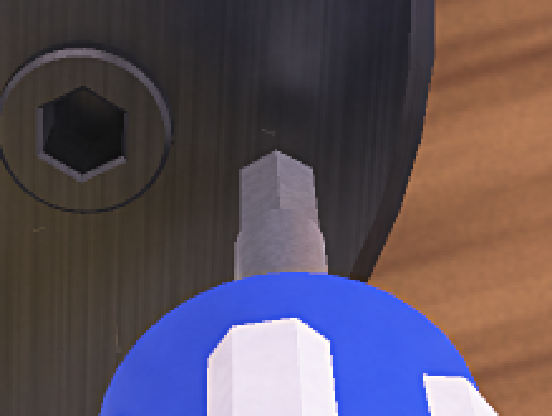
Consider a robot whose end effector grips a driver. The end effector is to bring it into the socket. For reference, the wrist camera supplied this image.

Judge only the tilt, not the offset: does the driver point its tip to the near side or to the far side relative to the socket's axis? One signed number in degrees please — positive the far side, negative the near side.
1.4
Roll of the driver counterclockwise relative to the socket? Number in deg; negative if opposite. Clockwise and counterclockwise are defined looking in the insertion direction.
3.4
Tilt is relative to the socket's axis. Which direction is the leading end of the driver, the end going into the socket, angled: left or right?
left
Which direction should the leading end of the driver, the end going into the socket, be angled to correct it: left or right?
right
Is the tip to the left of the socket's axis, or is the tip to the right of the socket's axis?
Right
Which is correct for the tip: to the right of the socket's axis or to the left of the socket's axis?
Right
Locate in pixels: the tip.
(276, 186)
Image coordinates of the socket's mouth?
(82, 134)
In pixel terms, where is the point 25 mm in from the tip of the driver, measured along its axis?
(287, 366)
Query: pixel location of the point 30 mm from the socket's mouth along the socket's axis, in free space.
(14, 344)
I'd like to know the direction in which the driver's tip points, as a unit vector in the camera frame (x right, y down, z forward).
[-0.05, -0.32, 0.95]
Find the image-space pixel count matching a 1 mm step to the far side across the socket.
13.9
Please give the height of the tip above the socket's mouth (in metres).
0.0052 m
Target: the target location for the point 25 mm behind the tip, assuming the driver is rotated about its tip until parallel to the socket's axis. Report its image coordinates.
(265, 373)
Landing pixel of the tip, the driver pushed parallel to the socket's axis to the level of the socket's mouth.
(278, 156)
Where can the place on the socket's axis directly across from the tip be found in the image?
(72, 164)
